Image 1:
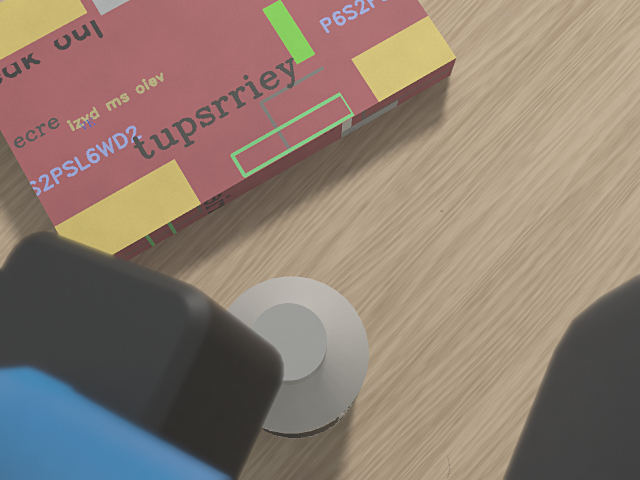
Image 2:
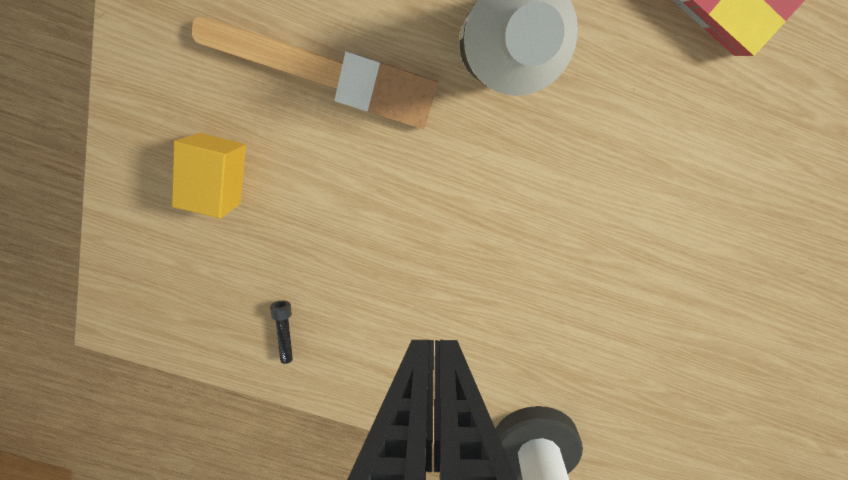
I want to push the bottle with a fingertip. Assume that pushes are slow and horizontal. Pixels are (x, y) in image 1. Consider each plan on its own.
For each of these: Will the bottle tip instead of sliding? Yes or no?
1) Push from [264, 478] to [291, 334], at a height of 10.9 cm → Yes
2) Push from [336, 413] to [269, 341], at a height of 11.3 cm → Yes
